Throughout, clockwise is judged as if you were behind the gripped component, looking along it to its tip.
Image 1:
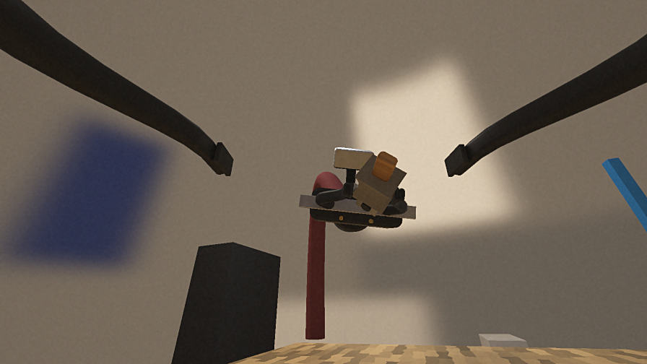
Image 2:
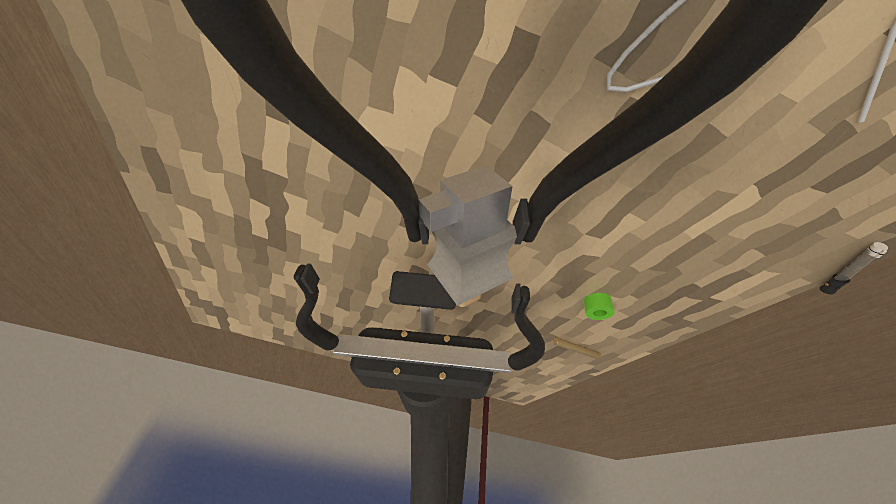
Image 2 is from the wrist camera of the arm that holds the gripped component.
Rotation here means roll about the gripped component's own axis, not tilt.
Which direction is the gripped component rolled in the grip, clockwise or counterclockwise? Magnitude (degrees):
Counterclockwise, 31°

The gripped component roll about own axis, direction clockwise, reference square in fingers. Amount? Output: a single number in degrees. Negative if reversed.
-31
